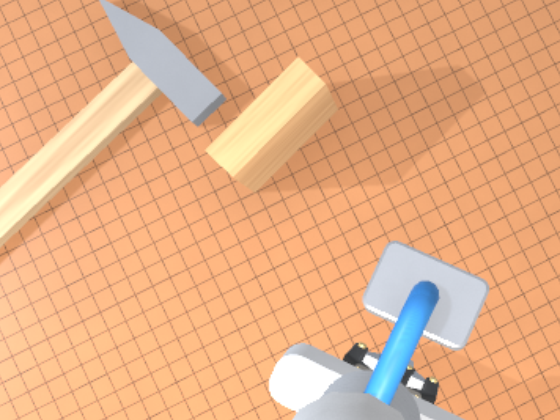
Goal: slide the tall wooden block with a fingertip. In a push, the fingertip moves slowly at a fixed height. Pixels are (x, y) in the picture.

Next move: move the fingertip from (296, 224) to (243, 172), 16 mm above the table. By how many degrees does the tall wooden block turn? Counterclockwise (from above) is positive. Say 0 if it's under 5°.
-41
